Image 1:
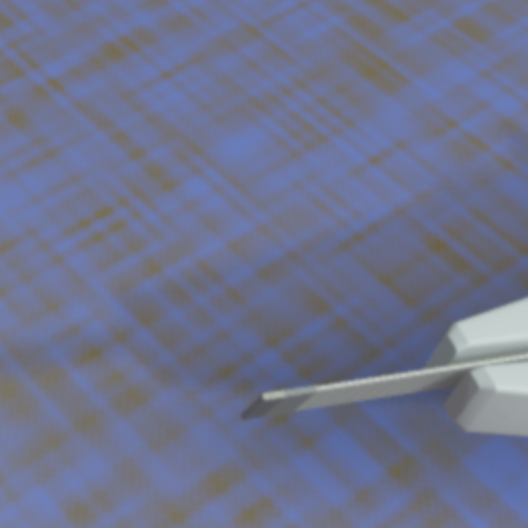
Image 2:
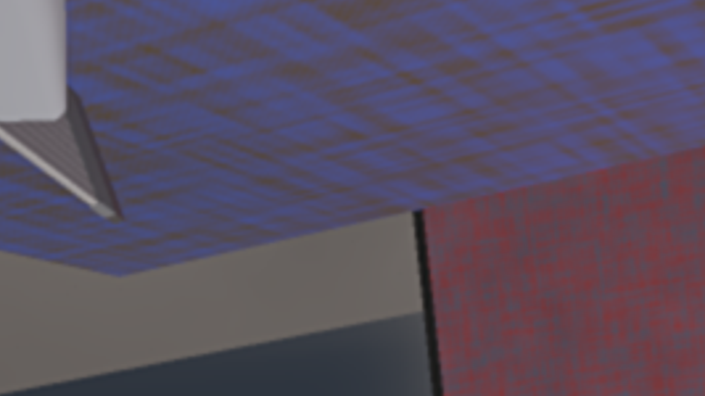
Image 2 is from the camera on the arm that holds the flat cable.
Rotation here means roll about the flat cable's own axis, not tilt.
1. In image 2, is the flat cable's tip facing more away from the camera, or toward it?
Away
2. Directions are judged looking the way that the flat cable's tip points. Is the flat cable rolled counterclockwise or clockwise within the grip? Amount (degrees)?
18° counterclockwise
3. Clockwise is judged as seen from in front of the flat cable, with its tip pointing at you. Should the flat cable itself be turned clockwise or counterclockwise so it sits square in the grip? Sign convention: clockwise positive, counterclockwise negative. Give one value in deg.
-18
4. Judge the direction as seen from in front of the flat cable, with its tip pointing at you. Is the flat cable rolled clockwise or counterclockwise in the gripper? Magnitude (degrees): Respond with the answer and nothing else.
18° clockwise
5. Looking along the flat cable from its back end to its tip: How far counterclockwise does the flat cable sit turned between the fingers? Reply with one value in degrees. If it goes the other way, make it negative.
18
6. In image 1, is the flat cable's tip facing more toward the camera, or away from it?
Toward
